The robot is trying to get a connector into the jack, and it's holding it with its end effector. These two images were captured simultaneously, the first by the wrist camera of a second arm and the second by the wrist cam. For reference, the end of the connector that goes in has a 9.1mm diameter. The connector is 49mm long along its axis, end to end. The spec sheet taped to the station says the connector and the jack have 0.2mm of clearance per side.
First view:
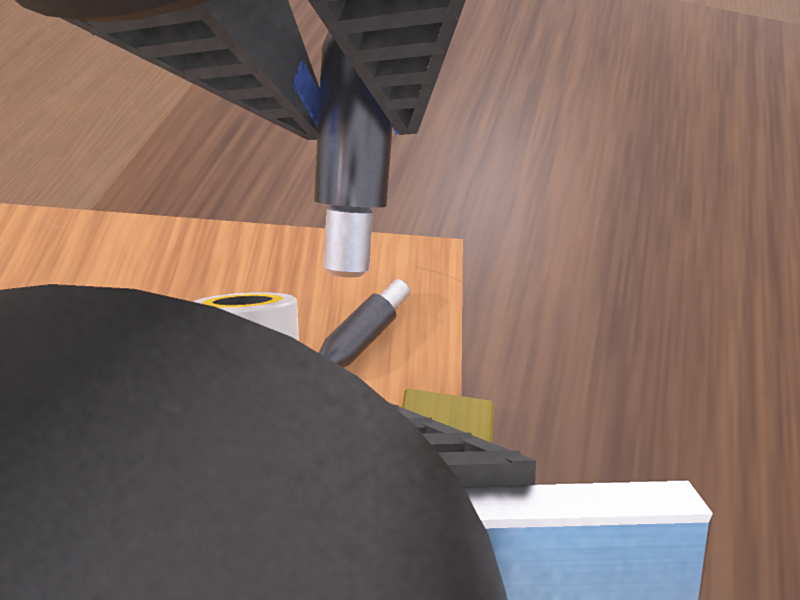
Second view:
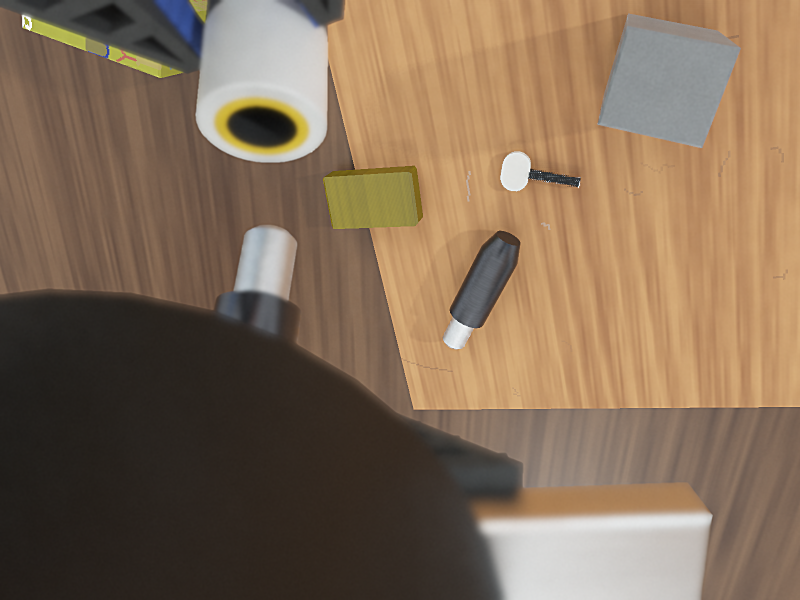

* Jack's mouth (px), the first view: (242, 300)
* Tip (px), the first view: (346, 274)
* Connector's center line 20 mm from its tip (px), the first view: (352, 172)
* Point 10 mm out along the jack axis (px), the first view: (238, 238)
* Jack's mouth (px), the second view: (262, 127)
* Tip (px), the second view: (272, 233)
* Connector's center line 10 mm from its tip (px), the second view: (262, 285)
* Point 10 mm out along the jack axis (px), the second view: (258, 192)
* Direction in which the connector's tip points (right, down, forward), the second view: [0.08, -0.92, 0.38]
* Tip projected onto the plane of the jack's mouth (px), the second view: (272, 231)
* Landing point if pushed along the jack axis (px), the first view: (346, 276)
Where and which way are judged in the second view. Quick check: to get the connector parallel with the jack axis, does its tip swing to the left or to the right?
Left
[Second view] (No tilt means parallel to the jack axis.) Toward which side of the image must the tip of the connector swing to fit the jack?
Left
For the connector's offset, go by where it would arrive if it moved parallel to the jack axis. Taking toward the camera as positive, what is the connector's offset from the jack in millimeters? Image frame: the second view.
-29.4 mm
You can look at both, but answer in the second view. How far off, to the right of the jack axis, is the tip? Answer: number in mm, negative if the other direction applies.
+2.2
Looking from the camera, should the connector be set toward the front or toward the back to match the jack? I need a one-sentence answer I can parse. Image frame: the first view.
It should be set toward the front.
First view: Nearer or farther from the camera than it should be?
farther
